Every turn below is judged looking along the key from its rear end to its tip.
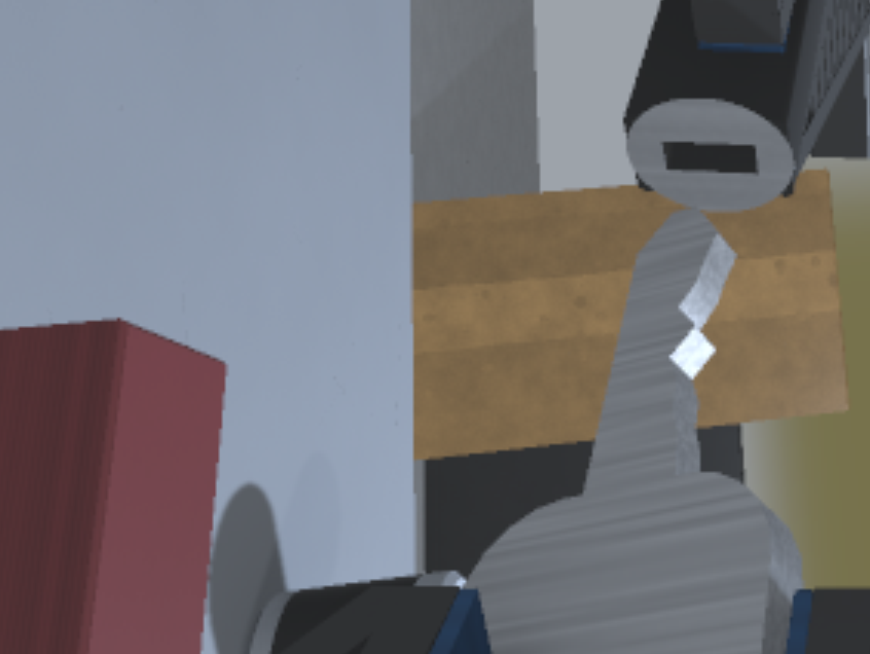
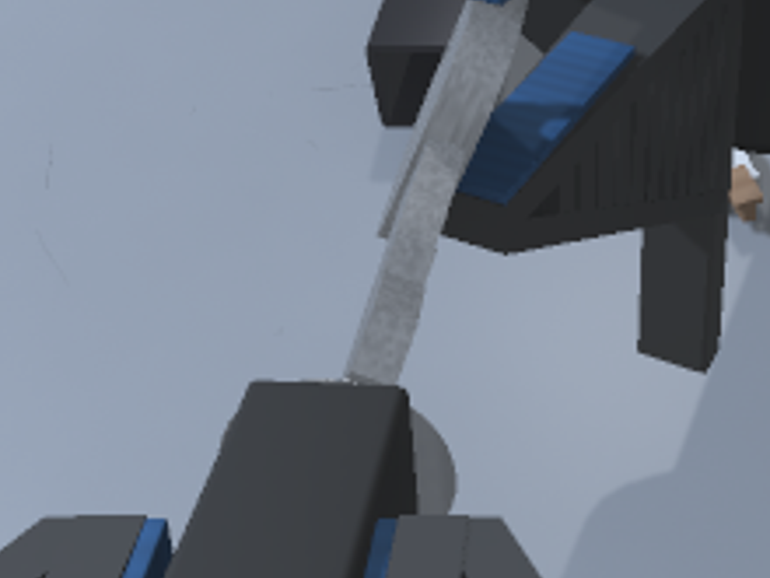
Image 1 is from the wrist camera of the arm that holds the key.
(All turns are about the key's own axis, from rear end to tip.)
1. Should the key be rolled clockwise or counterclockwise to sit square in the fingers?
clockwise
